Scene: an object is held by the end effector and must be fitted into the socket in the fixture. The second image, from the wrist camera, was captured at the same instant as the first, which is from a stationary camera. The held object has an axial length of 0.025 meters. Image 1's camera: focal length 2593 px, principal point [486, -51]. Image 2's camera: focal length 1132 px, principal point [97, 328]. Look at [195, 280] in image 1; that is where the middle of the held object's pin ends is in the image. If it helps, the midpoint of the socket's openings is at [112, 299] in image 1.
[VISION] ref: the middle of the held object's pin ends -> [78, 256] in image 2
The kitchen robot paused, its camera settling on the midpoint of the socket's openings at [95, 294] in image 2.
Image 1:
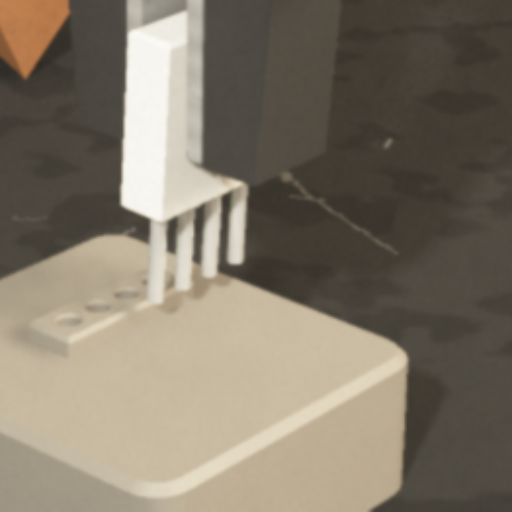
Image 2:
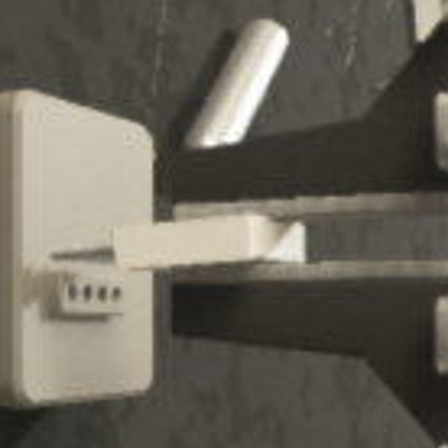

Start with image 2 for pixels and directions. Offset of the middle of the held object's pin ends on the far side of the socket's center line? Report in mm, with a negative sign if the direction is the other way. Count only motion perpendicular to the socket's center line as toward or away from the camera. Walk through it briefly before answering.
Image 2: tip at [78, 256], socket at [95, 294]
Image 1: tip at [195, 280], socket at [112, 299]
Let g be the gap along the axis, d the offset away from image 2's camera, and s the offset downward in image 2
s ≈ -4.6 mm
In image 2 it looks -2.0 mm out along the axis: 0.86 g + 0.51 d + 0.01 s = -2.0
In image 1 it looks 1.6 mm out along the axis: 0.9 g - 0.34 d + 0.29 s = 1.6
Solving: g = 1.1 mm, d = -5.7 mm
Final answer: -5.7

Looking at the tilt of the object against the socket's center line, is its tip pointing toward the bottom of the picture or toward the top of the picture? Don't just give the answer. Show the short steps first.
Tip at [78, 256]
20 mm back along its center line: [235, 244]
If it were straight, that would be at [235, 251]
The difference has a component of 7.9 px toward the top of the picture
At about 9.19 px/mm, that's 7.9 / 9.19 = 0.9 mm
Its back end leans asin(0.9 / 20) = 3° that way, so its tip points toward the bottom of the picture
Final answer: Down
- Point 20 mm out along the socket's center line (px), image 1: [114, 85]
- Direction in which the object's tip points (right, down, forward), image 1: [-0.09, 0.94, 0.34]
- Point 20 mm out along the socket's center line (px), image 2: [247, 292]
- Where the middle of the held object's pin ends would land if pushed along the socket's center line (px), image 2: [69, 257]
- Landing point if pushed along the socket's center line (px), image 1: [195, 292]

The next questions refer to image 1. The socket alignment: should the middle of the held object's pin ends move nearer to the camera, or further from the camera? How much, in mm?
Nearer, 1.5 mm

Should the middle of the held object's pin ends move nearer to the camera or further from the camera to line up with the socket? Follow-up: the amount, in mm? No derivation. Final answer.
Nearer, 1.5 mm

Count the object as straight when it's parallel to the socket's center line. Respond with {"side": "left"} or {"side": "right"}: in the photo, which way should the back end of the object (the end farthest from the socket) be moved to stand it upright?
{"side": "left"}

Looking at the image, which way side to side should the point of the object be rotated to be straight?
Right
